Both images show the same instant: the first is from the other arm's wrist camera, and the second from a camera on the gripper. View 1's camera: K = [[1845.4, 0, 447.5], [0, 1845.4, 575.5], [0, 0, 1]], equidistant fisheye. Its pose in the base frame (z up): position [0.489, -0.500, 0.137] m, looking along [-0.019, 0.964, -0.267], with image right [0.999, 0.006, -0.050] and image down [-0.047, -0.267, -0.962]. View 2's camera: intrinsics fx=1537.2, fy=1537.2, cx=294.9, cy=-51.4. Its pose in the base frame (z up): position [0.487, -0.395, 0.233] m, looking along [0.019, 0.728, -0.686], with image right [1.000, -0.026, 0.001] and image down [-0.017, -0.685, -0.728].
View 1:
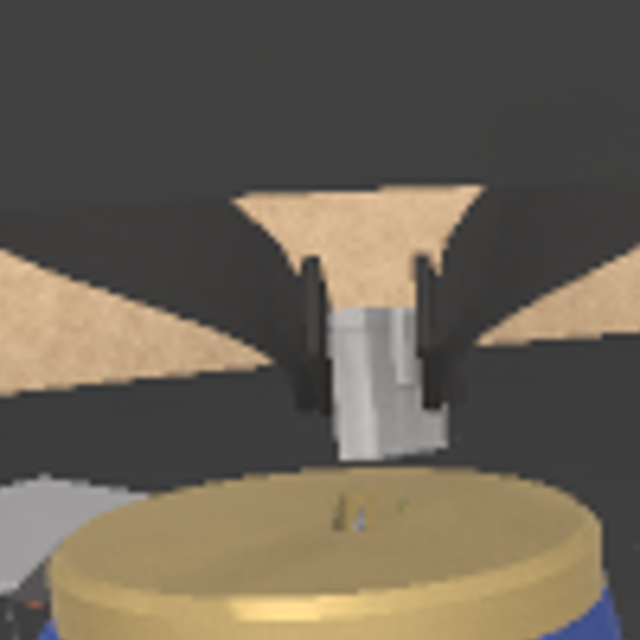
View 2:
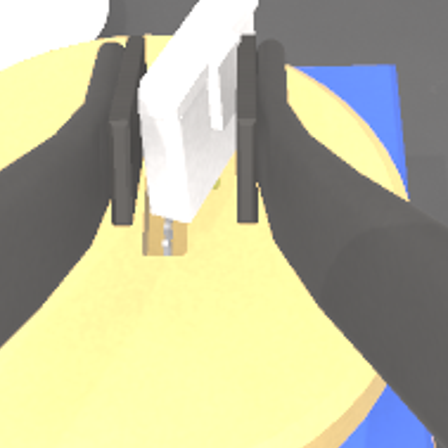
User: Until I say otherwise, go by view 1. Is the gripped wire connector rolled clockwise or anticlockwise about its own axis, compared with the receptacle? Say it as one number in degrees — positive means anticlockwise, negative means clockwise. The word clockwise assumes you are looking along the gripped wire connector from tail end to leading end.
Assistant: -23
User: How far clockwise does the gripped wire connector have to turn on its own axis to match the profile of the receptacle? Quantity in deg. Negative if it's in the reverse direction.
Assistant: -23
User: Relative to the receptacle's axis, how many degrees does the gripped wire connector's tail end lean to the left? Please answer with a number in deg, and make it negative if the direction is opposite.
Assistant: 1
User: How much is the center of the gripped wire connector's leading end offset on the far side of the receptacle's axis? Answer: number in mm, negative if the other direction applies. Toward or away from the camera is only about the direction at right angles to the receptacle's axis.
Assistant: -3
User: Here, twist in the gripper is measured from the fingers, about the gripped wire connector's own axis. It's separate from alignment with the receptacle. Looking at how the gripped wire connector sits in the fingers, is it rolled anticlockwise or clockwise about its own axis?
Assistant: clockwise
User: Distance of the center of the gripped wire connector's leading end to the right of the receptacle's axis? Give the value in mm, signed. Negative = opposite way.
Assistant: 5
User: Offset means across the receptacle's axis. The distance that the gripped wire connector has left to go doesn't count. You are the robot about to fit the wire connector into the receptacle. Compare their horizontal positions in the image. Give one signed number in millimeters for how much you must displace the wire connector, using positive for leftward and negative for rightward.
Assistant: +5 mm
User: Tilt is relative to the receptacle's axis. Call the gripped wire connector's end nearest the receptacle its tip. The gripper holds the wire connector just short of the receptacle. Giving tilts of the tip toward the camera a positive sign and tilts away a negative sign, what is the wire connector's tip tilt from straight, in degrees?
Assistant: +9°
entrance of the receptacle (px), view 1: x=357, y=510
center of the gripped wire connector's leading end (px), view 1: x=395, y=454
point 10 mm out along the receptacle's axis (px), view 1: x=352, y=430
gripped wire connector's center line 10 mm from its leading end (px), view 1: x=388, y=372
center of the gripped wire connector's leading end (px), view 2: x=207, y=161
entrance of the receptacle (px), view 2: x=167, y=184
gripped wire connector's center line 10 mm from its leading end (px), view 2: x=201, y=94
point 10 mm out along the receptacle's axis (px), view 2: x=162, y=130
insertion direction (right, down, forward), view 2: [0.00, 0.73, 0.69]
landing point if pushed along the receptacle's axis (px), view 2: x=209, y=199
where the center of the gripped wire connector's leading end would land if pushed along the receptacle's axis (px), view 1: x=398, y=512
